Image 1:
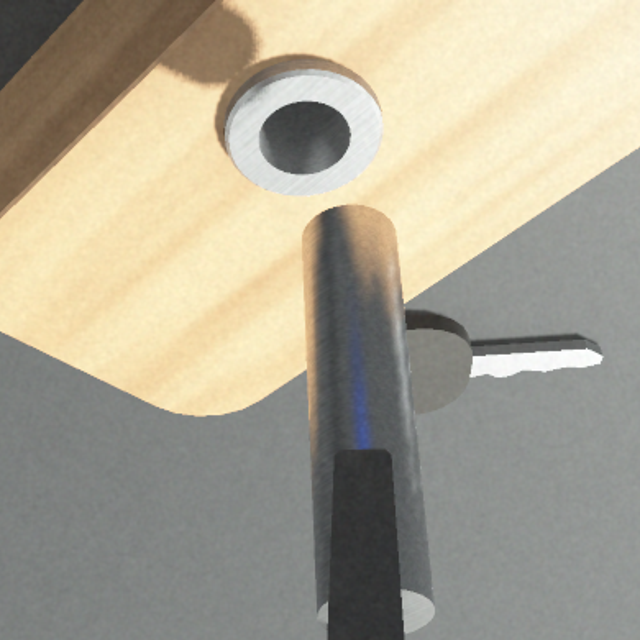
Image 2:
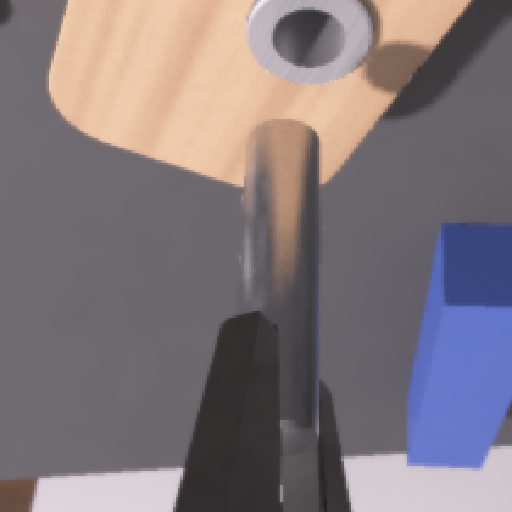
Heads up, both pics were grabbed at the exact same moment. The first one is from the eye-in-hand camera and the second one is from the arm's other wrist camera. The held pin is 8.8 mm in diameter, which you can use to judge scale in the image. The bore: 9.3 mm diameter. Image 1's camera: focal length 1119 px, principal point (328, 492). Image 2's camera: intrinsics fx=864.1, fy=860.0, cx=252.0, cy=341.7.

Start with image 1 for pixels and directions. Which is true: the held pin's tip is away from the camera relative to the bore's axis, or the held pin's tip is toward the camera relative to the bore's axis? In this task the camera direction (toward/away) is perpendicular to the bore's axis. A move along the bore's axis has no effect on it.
Toward
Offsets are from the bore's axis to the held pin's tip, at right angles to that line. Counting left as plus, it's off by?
-3.0 mm
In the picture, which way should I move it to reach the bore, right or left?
left
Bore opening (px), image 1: (304, 139)
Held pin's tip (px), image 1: (349, 239)
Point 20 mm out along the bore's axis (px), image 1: (322, 289)
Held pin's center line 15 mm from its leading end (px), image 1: (358, 368)
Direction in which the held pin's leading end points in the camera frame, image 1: [-0.04, -0.85, 0.52]
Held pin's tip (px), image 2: (283, 145)
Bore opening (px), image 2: (308, 39)
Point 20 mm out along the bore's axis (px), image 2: (299, 161)
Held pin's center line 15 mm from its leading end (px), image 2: (280, 246)
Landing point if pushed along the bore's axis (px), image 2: (291, 53)
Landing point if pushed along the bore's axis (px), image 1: (333, 126)
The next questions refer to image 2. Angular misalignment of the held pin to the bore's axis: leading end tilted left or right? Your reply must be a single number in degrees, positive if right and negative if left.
-2.4
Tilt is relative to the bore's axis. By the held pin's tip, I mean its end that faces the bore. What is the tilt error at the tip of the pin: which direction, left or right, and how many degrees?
Left, 2.4°
